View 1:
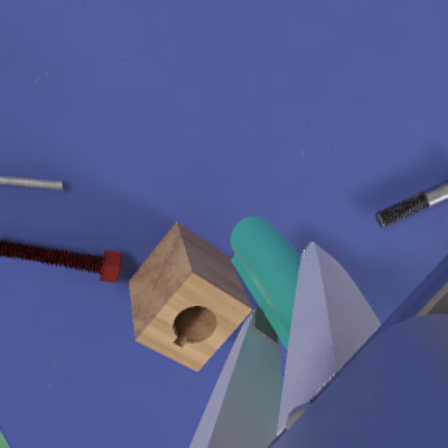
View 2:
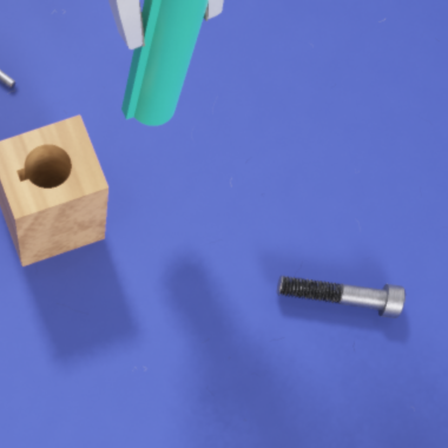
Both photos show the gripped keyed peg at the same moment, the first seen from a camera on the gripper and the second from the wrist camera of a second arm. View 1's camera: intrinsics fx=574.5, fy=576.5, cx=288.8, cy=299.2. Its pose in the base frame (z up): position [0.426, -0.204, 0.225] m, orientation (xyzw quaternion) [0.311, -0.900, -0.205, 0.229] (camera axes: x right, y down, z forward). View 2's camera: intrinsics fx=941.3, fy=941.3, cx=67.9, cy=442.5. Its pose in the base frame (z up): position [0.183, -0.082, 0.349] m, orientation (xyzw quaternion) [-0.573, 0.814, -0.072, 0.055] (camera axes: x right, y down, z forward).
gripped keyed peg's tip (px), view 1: (252, 237)
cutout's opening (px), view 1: (195, 324)
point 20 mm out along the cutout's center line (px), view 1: (203, 356)
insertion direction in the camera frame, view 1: [-0.28, -0.51, 0.81]
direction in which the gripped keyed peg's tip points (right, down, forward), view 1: [-0.32, -0.43, 0.84]
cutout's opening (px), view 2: (47, 166)
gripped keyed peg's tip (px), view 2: (151, 106)
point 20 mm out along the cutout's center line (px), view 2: (46, 137)
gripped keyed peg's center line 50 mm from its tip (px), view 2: (177, 8)
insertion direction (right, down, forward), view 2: [0.01, 0.18, 0.98]
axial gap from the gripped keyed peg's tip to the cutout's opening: 3.5 mm
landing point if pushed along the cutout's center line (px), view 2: (150, 111)
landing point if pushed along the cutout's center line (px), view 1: (250, 233)
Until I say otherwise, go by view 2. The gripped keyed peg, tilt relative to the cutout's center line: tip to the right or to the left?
left
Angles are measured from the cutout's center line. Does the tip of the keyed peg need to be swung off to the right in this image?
Yes.
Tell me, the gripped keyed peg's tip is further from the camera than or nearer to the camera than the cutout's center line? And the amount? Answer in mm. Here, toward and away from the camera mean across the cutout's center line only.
further, 22.3 mm
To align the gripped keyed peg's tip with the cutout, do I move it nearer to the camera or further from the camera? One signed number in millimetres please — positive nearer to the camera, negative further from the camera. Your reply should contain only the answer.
22.3
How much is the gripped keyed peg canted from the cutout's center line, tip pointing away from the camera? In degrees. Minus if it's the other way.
-3
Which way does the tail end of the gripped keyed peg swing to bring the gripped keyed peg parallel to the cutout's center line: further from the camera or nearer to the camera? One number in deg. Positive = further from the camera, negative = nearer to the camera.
-3
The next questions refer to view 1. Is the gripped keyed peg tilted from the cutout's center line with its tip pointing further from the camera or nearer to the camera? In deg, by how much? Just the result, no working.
further, 4°
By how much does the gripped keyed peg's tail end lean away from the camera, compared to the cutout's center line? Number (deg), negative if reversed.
-4
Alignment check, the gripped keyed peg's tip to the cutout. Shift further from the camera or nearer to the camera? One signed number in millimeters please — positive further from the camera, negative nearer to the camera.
27.8
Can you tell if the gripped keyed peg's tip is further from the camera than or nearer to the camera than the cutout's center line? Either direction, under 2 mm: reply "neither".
nearer
